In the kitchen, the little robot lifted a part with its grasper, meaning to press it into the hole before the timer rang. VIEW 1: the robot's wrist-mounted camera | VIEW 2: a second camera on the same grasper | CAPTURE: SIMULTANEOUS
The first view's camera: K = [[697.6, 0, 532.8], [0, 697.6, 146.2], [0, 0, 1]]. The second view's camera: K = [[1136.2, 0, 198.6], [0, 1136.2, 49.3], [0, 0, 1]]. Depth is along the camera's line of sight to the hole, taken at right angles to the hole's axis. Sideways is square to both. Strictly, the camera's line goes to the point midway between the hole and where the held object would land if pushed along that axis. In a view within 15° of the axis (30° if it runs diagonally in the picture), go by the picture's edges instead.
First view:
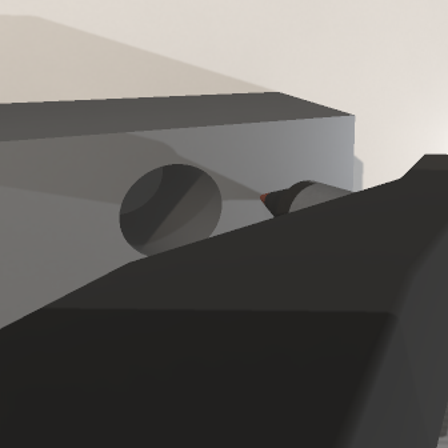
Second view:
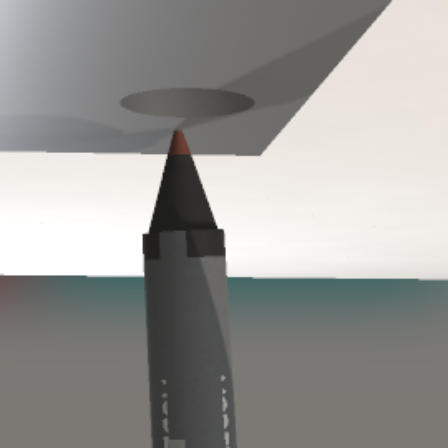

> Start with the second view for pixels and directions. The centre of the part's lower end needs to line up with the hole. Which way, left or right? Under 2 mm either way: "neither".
neither
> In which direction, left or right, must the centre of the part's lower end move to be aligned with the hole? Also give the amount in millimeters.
1.2 mm right
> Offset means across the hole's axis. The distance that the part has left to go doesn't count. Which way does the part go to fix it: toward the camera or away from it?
Toward the camera, 15.4 mm.
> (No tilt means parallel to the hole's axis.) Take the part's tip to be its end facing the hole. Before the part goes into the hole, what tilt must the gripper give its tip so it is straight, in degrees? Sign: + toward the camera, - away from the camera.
-4°
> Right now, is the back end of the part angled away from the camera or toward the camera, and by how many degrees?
Away from the camera, 4 degrees
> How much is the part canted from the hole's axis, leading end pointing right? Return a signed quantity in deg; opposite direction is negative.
-3
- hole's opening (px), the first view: (173, 211)
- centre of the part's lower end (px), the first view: (262, 197)
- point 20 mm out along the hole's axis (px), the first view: (226, 246)
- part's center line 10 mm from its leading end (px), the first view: (293, 207)
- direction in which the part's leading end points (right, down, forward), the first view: [-0.78, -0.13, 0.61]
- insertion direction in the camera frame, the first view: [-0.73, -0.20, 0.65]
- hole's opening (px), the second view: (187, 103)
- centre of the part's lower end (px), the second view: (178, 130)
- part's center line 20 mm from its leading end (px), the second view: (185, 283)
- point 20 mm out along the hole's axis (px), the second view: (186, 272)
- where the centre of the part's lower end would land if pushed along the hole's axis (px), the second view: (178, 128)
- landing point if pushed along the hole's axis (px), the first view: (261, 197)
